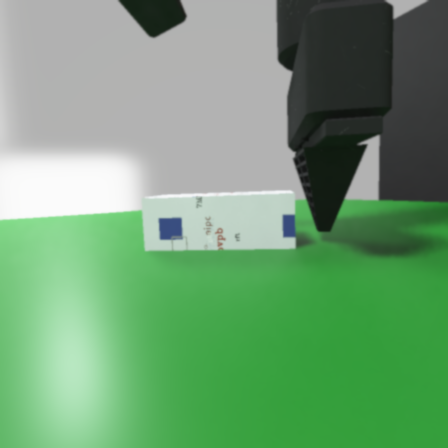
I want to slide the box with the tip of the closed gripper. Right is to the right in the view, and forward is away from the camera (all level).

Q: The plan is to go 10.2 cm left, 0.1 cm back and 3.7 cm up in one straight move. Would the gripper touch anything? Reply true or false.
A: true
